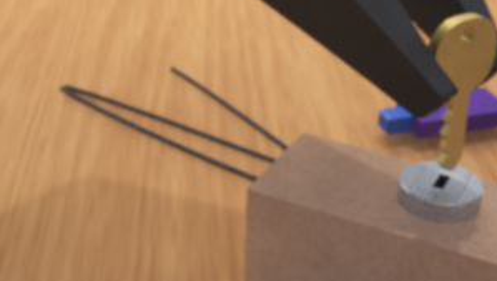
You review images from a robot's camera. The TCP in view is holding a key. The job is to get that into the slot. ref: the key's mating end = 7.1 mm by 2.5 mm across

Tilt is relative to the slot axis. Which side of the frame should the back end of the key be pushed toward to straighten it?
Right

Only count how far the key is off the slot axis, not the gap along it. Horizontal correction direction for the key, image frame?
left

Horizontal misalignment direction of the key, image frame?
right

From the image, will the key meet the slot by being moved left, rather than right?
Yes

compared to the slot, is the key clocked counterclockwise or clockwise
clockwise

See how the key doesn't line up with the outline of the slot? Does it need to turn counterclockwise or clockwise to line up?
counterclockwise

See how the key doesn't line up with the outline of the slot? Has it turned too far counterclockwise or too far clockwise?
clockwise
